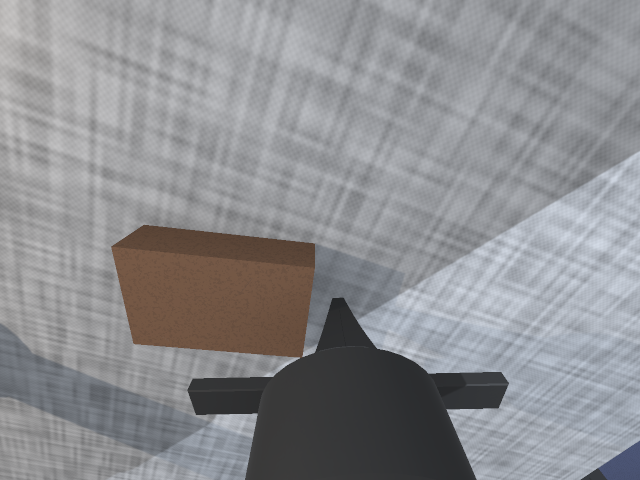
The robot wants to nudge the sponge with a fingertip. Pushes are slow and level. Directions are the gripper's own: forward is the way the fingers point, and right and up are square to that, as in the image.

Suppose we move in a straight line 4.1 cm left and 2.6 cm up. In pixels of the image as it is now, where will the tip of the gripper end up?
[264, 269]

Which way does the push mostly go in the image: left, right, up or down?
left

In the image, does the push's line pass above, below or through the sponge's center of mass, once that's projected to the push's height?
Above it

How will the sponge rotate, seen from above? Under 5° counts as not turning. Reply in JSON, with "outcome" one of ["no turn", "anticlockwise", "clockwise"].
{"outcome": "anticlockwise"}

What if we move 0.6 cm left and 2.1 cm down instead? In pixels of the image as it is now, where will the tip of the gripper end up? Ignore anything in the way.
[327, 332]
